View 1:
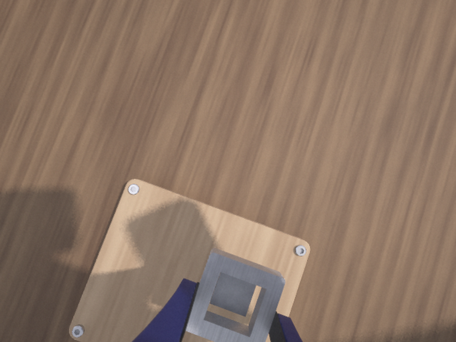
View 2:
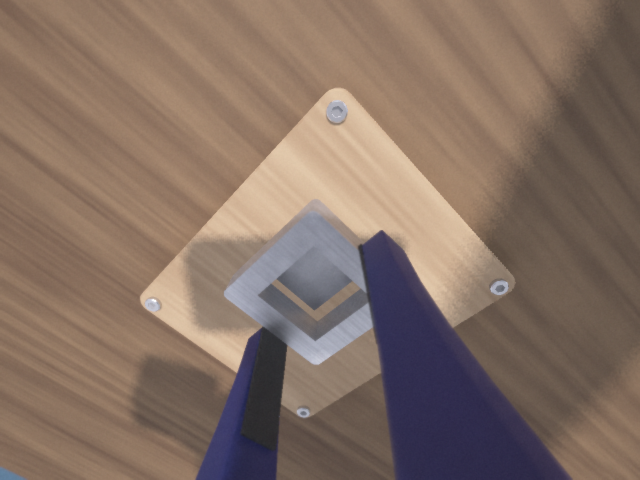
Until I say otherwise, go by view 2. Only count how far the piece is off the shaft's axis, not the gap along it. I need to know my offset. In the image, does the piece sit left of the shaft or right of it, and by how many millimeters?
Right of it, 1 mm
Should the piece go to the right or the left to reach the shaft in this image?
The left
